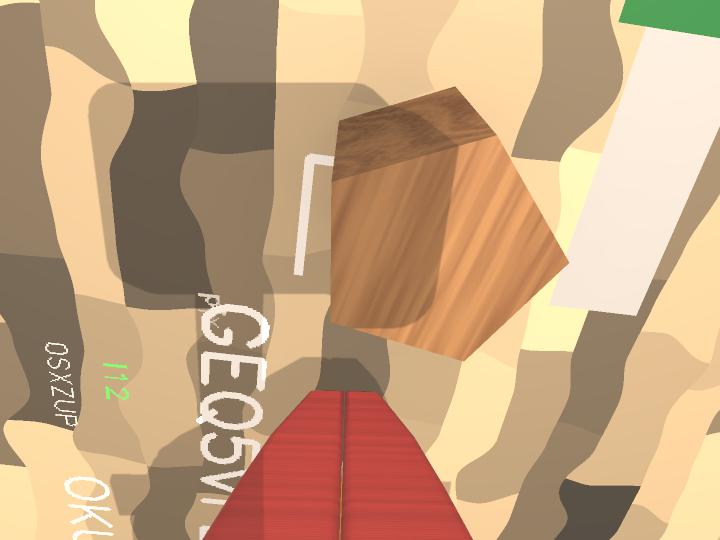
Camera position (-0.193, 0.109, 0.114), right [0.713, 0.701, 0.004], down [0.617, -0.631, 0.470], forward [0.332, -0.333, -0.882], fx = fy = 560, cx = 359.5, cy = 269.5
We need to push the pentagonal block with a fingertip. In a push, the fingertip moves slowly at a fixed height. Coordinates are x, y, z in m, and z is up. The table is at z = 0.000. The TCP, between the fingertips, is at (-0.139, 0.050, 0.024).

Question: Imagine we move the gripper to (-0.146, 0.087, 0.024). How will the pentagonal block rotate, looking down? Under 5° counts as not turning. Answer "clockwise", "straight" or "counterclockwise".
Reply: counterclockwise

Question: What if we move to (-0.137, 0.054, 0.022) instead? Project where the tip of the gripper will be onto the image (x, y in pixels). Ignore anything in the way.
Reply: (364, 389)

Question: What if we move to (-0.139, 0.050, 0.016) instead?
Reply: (342, 379)

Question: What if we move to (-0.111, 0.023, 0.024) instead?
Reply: (350, 529)

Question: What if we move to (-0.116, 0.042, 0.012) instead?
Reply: (389, 437)

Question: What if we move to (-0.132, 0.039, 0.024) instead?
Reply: (332, 450)
